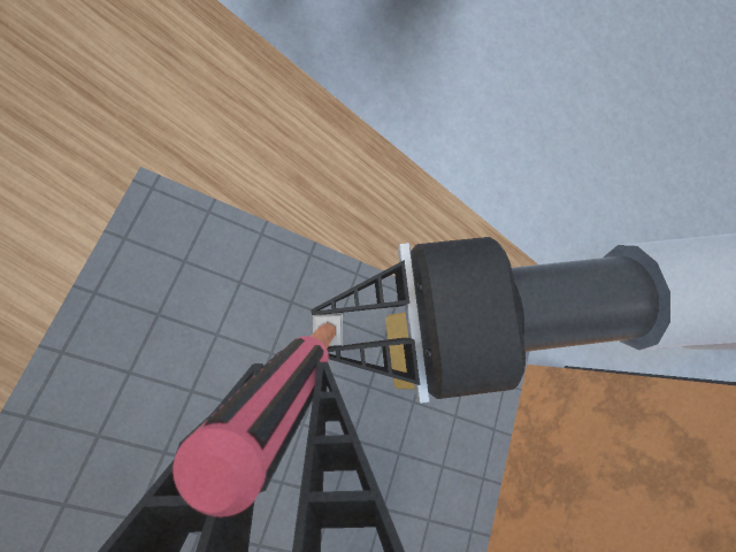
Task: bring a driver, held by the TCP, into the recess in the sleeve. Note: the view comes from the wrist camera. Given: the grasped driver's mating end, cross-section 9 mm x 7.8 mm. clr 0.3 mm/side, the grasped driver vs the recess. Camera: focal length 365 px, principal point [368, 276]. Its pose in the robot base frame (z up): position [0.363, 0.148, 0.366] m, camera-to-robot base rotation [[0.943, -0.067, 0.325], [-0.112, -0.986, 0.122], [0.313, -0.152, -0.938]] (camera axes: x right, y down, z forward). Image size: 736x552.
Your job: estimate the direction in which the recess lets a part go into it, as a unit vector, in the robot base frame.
[0.22, 0.00, -0.98]

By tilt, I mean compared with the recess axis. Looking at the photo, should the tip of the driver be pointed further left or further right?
It should be pointed further left.

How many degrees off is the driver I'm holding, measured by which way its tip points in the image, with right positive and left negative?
8.8°
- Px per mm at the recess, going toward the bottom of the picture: 1.9

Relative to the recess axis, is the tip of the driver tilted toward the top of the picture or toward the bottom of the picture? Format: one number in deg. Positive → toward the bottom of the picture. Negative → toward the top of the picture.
-11.6

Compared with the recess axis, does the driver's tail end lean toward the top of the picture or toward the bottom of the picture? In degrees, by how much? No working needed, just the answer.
11.6° down

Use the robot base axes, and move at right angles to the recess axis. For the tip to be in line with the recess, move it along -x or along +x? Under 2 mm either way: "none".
none

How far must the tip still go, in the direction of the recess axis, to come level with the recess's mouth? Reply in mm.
Hard to tell when looking along the axis: probably 0 to 20 mm. A side view would help.

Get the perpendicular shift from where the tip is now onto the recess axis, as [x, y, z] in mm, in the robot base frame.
[0.0, -0.1, 0.0]
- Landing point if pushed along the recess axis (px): [327, 330]
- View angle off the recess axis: 1.1°
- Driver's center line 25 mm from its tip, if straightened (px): [326, 331]
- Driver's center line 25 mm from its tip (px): [317, 343]
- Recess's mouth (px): [327, 330]

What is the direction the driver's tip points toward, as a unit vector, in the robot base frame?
[0.38, 0.18, -0.91]
